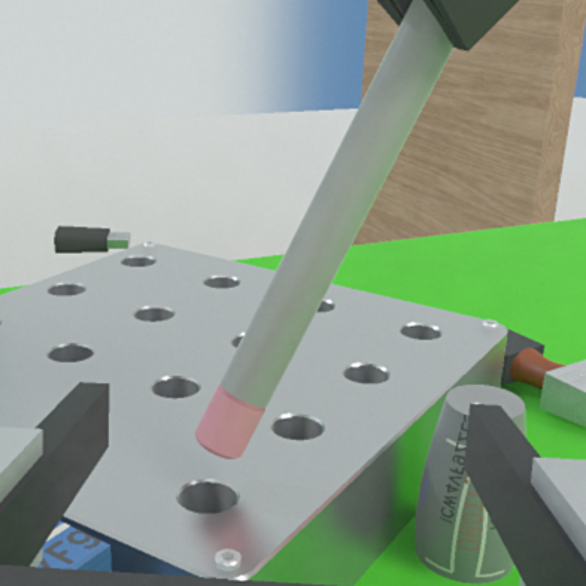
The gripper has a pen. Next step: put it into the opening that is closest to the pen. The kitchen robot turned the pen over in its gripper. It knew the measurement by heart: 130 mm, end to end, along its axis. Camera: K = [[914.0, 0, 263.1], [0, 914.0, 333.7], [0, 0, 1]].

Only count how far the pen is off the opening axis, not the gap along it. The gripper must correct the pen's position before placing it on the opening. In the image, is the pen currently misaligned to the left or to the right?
To the right
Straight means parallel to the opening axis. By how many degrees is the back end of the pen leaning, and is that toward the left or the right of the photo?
25.3°, toward the right.
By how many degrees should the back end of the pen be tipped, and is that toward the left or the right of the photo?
25.3°, toward the left.
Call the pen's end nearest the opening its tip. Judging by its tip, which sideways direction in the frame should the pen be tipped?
Right
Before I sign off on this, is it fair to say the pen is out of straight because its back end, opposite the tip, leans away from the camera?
Yes
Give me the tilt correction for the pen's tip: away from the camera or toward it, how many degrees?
Away from the camera, 9.1°
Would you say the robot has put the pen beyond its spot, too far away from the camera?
Yes
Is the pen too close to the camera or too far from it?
Too far
